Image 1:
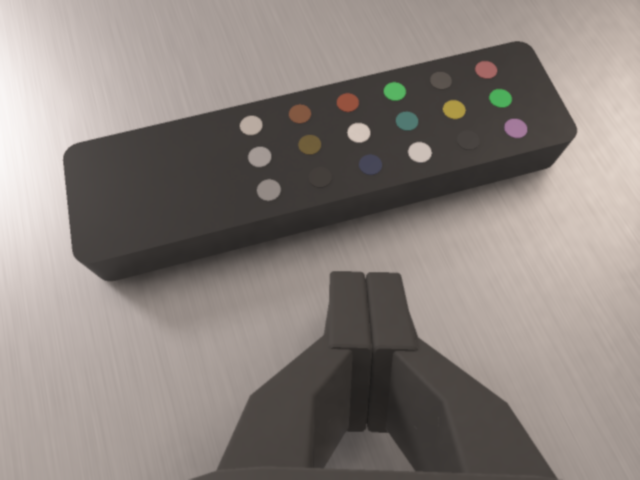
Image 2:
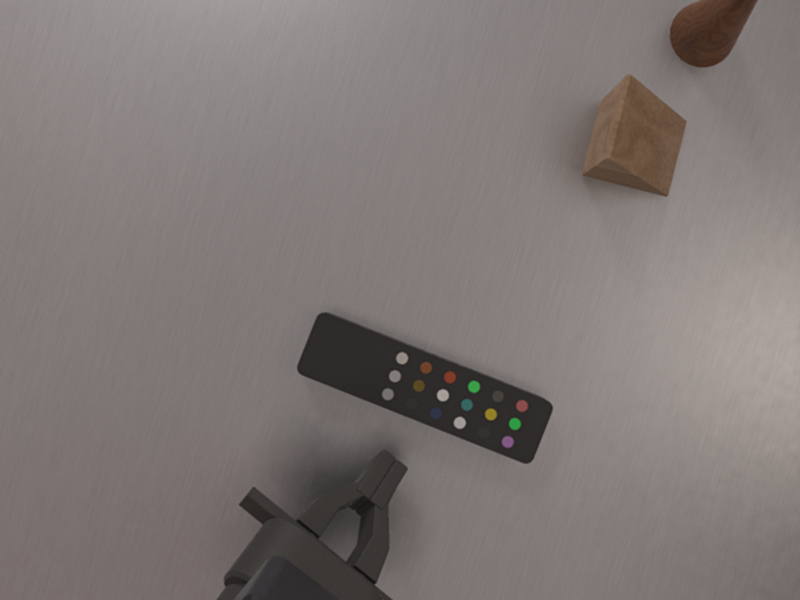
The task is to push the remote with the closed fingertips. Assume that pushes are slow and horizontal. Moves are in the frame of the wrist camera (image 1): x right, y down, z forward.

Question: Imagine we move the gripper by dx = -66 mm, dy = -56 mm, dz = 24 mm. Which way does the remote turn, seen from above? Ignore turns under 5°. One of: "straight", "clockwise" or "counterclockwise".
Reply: clockwise
